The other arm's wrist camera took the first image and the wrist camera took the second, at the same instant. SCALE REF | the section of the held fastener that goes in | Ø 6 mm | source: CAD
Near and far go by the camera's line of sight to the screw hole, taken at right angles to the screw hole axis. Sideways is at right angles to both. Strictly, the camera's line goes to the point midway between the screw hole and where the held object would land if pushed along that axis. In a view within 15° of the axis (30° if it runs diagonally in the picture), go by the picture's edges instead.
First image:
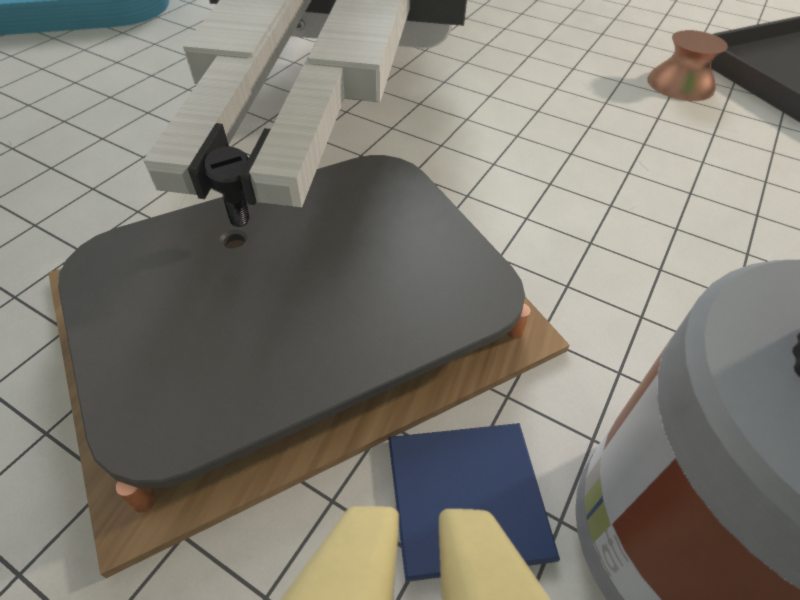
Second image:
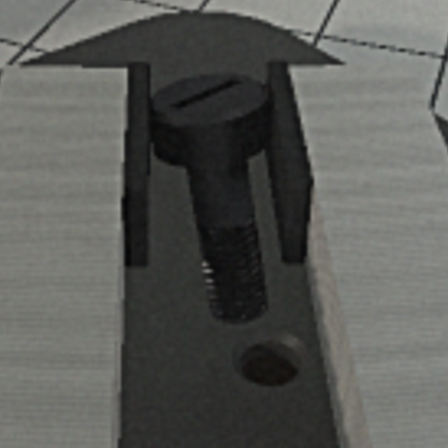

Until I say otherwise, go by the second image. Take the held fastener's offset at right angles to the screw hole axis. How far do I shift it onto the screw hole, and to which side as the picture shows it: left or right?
3.6 mm to the right

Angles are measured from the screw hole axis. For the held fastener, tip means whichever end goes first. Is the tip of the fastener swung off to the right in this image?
Yes.

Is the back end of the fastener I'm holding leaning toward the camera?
No.
